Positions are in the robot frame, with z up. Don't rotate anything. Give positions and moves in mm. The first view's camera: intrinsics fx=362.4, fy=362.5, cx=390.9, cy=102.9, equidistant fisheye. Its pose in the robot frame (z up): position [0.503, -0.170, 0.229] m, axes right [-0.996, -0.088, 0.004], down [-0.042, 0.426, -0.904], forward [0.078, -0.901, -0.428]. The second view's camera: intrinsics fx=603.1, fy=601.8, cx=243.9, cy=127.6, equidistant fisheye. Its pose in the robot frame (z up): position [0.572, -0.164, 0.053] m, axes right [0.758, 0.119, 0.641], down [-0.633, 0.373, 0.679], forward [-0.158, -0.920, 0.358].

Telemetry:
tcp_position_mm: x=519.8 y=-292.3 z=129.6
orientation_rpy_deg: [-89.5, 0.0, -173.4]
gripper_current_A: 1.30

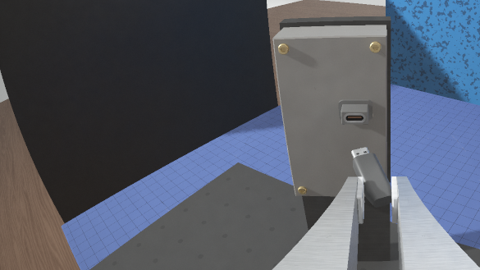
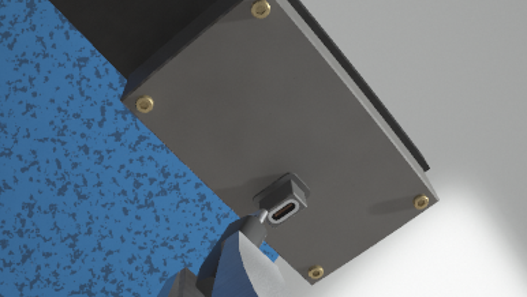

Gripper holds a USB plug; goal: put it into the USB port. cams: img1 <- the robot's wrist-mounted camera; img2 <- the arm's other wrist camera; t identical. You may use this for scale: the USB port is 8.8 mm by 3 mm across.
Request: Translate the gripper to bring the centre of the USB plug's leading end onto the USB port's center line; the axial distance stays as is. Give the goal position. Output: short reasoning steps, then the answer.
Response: Now at x=519.8 y=-292.3 z=129.6
Move by x=2.5 y=0.3 z=11.2
x: 519.8 + 2.5 = 522.3
y: -292.3 + 0.3 = -292.0
z: 129.6 + 11.2 = 140.8
=> x=522.3 y=-292.0 z=140.8
